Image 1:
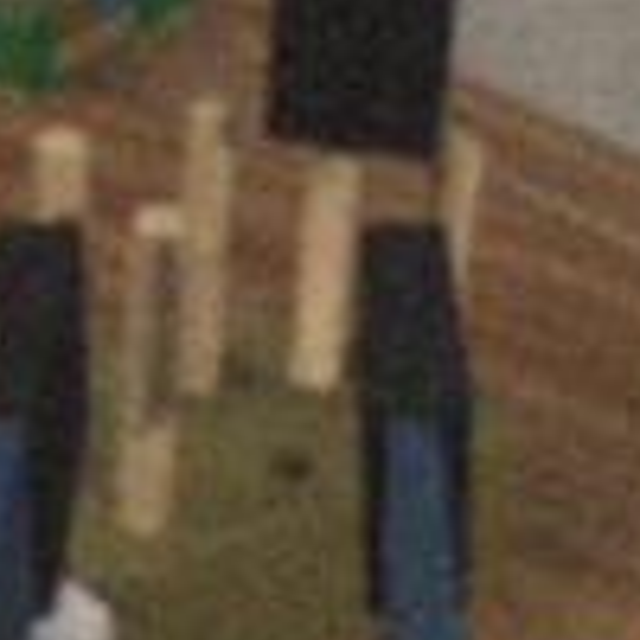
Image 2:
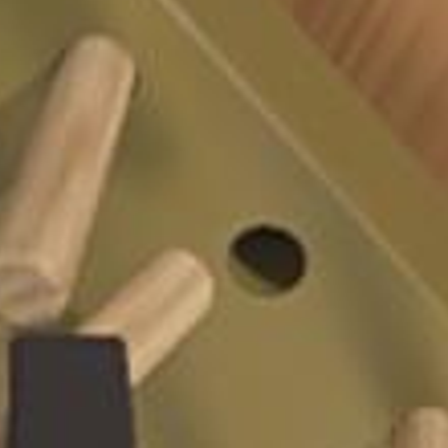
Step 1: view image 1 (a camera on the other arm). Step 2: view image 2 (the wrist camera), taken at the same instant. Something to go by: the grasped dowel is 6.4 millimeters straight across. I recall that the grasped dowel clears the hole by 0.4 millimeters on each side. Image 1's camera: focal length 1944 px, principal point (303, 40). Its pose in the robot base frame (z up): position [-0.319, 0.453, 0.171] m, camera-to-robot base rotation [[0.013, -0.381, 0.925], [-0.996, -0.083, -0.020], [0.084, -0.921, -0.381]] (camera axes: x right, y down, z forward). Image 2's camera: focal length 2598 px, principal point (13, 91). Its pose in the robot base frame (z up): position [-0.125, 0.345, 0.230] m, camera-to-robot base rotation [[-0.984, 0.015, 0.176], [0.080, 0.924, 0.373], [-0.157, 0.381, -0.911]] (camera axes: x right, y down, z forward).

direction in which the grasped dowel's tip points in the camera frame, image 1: [-0.11, 0.99, 0.07]
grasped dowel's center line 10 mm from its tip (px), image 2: (132, 330)
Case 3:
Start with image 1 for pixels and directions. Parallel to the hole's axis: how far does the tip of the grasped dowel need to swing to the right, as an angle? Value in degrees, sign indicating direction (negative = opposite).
1
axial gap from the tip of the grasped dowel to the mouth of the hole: 7.8 mm
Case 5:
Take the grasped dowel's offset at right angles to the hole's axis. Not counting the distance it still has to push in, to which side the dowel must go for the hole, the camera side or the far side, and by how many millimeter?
To the camera side, 6.7 mm.
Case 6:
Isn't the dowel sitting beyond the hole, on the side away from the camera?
Yes
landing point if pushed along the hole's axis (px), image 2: (190, 241)
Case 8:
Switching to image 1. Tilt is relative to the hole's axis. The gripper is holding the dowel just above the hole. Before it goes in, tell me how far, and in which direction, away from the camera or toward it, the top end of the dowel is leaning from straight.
18 degrees, away from the camera
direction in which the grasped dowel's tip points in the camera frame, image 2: [0.46, -0.34, 0.82]
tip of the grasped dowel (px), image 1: (311, 384)
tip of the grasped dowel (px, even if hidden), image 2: (181, 280)
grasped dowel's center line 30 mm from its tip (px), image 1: (337, 159)
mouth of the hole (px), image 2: (266, 261)
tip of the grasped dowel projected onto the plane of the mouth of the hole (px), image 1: (306, 435)
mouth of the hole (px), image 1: (290, 462)
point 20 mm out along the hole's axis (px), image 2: (249, 370)
